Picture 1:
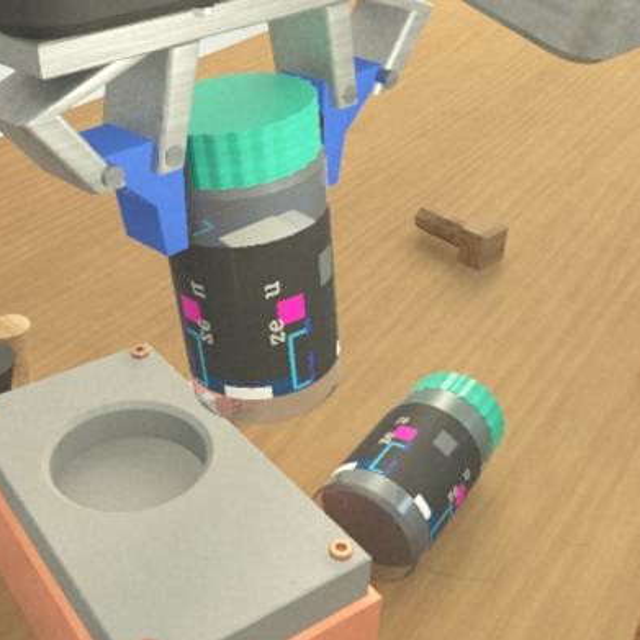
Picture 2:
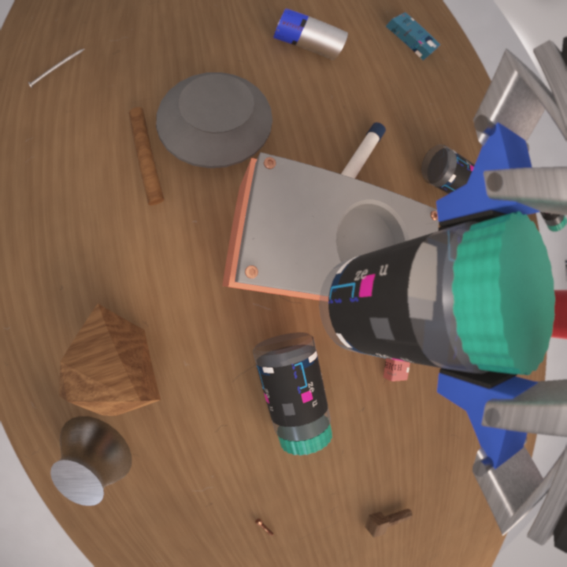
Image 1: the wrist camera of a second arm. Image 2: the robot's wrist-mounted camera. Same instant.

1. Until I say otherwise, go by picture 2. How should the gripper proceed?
Swing the held jar's back end 5° down in the image and 4° toward the camera, pivoting on its leading end. Move the held jar 0.0289 m up in the image and 0.0282 m away from the camera. Then push it straight in.
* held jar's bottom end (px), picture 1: [267, 381]
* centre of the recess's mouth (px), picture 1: [127, 451]
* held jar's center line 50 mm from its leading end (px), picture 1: [245, 215]
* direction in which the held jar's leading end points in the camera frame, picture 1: [0.13, 0.79, 0.60]
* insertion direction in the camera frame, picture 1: [0.02, 0.80, 0.60]
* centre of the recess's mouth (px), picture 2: [376, 243]
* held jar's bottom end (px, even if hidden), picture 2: [358, 304]
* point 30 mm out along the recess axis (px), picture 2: [411, 235]
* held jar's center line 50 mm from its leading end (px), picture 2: [449, 299]
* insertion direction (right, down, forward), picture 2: [-0.27, 0.00, 0.96]
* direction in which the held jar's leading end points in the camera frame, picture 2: [-0.33, 0.09, 0.94]
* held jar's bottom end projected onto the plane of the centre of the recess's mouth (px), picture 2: [335, 302]
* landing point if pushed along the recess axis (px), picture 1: [266, 446]
